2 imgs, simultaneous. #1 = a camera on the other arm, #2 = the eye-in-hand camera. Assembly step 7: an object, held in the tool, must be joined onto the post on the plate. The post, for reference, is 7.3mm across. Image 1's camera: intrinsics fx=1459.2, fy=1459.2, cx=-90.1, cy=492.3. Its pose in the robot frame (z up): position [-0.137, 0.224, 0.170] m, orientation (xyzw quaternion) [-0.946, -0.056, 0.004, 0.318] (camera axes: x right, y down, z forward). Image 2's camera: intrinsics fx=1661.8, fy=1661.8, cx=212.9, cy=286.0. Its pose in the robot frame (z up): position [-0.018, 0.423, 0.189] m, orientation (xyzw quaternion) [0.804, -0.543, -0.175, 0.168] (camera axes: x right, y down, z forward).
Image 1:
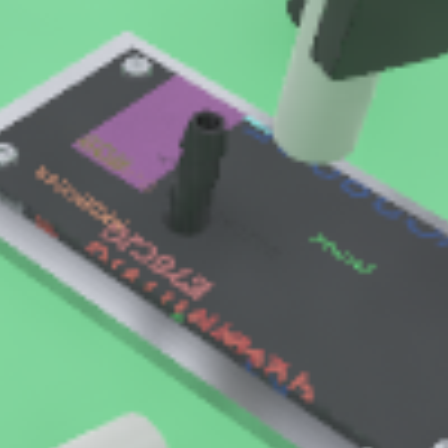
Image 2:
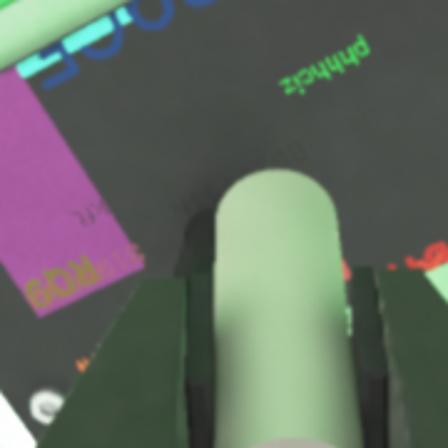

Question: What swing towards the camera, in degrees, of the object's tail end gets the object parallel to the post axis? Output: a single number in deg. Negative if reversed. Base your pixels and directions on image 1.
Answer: -6
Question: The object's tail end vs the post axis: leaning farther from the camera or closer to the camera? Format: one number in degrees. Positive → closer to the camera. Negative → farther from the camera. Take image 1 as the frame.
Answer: 6
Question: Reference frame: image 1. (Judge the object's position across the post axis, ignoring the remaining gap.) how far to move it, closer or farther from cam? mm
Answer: farther, 0.6 mm
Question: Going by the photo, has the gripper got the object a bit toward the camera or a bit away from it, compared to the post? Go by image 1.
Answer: A bit toward the camera, 0.6 mm.
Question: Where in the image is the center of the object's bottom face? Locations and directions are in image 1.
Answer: (314, 134)
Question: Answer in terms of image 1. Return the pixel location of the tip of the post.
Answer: (208, 122)
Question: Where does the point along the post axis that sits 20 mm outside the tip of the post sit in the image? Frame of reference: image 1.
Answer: (235, 9)
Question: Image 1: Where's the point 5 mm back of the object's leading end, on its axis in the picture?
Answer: (322, 109)
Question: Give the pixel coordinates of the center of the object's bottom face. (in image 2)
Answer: (276, 222)
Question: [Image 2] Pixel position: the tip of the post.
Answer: (196, 314)
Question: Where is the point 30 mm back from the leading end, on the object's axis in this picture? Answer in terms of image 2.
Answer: (285, 382)
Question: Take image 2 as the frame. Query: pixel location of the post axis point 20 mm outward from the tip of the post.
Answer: (174, 408)
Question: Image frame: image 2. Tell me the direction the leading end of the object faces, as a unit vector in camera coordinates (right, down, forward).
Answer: [0.01, -0.52, 0.86]
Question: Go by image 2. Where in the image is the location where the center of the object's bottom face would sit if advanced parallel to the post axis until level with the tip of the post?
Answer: (277, 212)
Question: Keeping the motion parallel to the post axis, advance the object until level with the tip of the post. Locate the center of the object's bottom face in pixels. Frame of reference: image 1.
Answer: (310, 147)
